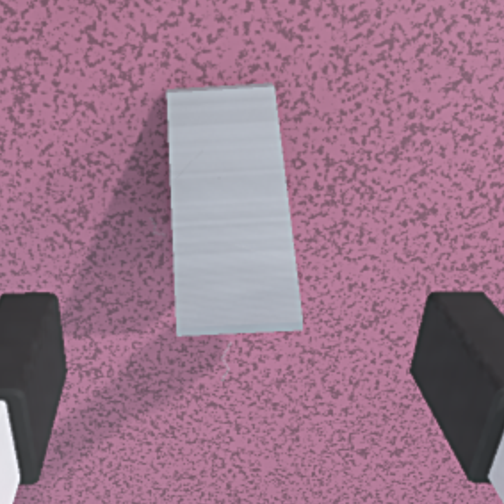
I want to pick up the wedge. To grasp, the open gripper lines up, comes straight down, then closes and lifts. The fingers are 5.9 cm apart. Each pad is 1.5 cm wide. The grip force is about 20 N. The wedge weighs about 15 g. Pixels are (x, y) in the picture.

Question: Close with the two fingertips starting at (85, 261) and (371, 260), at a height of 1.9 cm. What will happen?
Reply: It's held firmly, and lifts cleanly.
